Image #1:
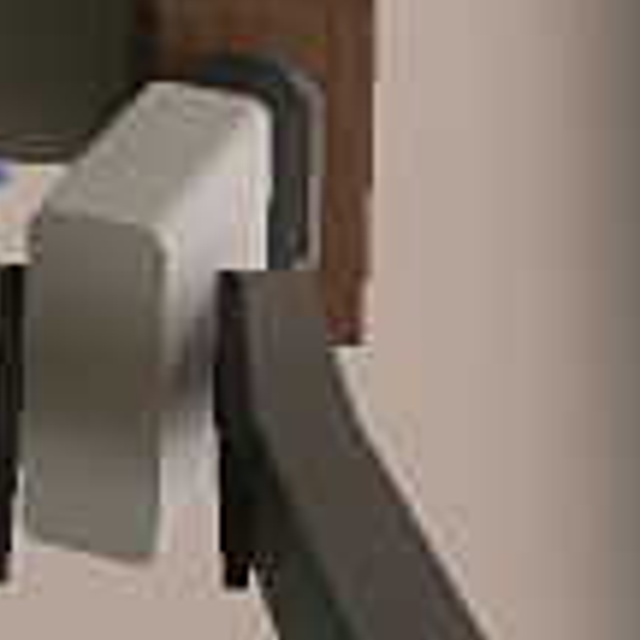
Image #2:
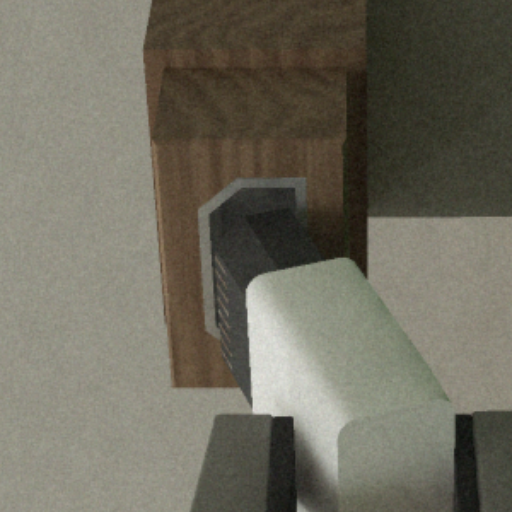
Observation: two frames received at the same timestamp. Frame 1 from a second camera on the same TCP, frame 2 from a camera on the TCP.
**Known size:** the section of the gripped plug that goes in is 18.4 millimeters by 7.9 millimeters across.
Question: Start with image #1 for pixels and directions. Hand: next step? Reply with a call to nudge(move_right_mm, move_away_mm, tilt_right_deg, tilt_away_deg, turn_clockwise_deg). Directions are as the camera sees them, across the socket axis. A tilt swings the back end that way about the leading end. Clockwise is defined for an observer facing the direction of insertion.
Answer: nudge(-0.3, 1.7, 20, 3, 0)
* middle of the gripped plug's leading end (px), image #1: (261, 163)
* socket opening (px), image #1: (259, 176)
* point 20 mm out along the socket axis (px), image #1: (271, 291)
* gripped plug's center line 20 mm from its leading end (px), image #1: (182, 267)
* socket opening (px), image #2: (255, 271)
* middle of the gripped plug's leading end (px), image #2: (254, 293)
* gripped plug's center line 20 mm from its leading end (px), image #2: (322, 401)
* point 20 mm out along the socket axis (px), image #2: (246, 385)
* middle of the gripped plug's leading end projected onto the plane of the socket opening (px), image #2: (255, 285)
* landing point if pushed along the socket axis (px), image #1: (261, 156)
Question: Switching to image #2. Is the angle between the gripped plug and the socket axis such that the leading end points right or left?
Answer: left
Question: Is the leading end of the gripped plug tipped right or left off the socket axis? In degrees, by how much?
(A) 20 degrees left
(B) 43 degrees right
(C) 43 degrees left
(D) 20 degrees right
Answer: A
